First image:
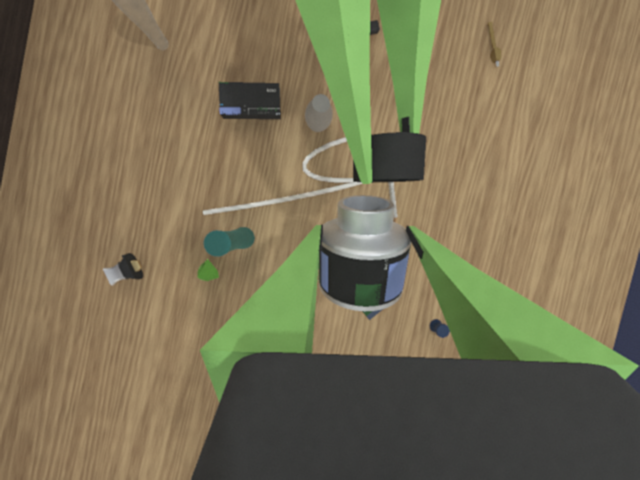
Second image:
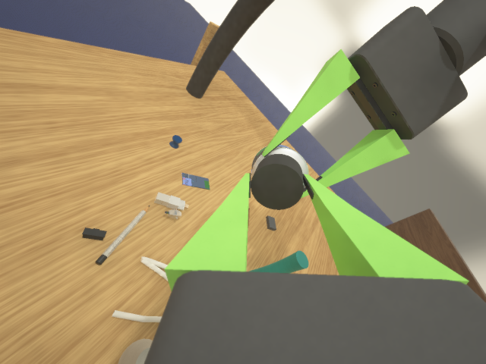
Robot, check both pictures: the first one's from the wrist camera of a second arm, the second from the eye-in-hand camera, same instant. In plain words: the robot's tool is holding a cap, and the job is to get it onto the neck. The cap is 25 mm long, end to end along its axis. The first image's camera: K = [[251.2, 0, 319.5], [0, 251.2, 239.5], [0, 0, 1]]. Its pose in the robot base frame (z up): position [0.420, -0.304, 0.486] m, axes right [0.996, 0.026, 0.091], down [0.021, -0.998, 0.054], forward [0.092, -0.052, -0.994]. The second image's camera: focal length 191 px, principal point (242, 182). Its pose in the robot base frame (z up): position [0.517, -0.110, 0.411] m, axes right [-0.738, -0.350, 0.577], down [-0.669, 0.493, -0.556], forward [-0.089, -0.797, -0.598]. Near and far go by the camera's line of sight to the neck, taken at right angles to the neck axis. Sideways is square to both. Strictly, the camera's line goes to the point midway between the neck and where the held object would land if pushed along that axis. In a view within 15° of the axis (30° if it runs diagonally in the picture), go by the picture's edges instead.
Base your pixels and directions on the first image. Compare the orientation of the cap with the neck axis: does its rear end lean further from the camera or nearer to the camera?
further

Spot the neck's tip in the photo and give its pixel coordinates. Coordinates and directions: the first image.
(366, 202)

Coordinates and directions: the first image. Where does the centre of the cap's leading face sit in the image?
(387, 181)

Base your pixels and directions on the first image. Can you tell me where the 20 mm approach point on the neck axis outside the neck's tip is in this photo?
(368, 173)

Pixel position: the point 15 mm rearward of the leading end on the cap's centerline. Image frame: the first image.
(388, 157)

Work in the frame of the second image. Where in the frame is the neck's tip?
(282, 181)

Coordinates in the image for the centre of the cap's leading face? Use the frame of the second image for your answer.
(278, 175)

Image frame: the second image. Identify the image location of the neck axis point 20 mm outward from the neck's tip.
(286, 187)

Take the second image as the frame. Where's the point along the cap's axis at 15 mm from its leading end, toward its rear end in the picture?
(277, 182)

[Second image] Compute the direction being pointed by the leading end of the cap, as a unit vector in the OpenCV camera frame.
[0.24, -0.45, 0.86]

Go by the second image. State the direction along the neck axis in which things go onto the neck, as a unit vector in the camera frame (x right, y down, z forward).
[0.05, -0.28, 0.96]

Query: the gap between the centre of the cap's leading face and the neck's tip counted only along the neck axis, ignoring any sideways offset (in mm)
15.5 mm

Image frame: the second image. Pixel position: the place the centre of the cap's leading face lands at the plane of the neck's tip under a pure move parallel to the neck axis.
(276, 172)

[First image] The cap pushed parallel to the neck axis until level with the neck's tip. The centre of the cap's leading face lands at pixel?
(384, 203)

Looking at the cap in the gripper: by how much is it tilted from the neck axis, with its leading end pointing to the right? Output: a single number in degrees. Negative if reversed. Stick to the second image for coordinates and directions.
15

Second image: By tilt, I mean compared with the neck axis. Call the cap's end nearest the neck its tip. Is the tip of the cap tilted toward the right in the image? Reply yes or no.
yes
